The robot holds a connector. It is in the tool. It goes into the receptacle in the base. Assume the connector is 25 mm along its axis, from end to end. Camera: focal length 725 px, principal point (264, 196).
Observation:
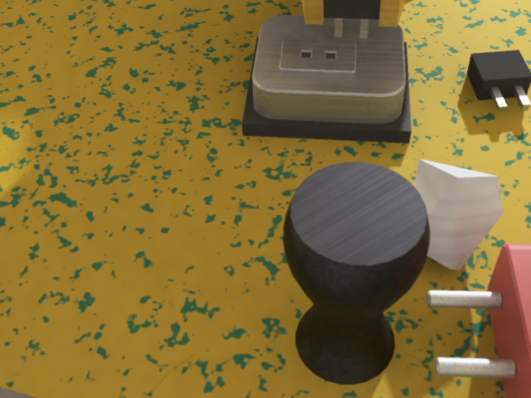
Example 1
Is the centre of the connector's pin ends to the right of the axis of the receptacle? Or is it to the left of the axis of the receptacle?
Right
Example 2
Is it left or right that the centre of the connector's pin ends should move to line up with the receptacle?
Left
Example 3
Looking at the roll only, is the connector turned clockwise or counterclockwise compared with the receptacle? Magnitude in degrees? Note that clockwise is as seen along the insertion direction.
Clockwise, 2°
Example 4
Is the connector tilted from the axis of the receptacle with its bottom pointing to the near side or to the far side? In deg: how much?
Far side, 3°
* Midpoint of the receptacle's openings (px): (318, 54)
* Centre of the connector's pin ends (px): (351, 35)
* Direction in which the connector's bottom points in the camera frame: [0.07, 0.62, 0.78]
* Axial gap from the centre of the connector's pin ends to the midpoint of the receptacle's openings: 8.2 mm
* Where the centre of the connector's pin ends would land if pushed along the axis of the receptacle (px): (349, 55)
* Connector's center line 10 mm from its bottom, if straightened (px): (353, 8)
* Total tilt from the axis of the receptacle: 4°
